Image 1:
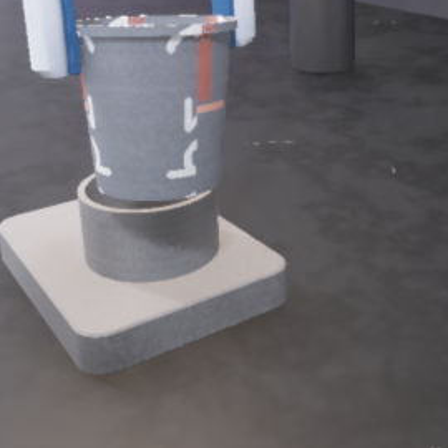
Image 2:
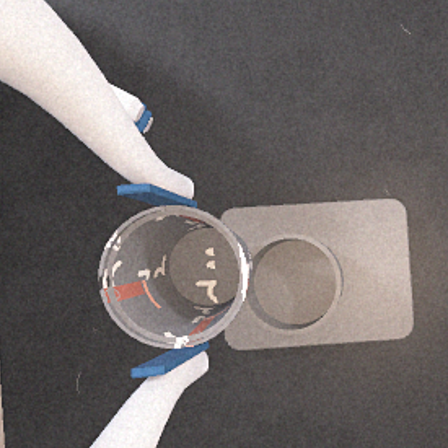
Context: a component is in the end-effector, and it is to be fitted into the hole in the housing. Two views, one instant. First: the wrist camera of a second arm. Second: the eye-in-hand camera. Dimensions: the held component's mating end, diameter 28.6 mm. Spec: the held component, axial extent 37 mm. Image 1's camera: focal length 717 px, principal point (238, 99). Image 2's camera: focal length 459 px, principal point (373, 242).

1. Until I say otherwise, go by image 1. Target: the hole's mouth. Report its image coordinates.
(147, 183)

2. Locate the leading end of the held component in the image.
(159, 181)

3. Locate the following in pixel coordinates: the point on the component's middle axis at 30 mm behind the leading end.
(154, 53)

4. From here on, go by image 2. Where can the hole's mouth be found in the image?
(290, 284)

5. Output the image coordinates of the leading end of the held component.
(210, 266)

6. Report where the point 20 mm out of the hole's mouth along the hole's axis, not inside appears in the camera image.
(280, 287)

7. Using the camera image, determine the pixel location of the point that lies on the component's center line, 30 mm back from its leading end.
(183, 274)

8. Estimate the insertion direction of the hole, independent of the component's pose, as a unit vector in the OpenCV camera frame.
[-0.02, 0.04, 1.00]

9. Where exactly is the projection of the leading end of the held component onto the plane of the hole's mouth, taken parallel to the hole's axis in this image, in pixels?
(220, 265)

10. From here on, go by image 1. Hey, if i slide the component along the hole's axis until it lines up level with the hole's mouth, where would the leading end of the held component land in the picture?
(162, 224)

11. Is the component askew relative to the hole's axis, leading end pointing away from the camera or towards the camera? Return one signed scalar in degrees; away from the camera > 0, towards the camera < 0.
-5

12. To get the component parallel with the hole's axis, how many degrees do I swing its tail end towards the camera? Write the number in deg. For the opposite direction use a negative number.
5

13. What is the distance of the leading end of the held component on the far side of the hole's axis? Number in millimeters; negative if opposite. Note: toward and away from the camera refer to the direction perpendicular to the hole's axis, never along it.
-26.5

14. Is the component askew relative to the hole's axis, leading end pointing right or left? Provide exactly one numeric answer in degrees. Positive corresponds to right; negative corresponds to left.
-2

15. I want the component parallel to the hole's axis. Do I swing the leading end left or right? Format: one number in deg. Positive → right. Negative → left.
2
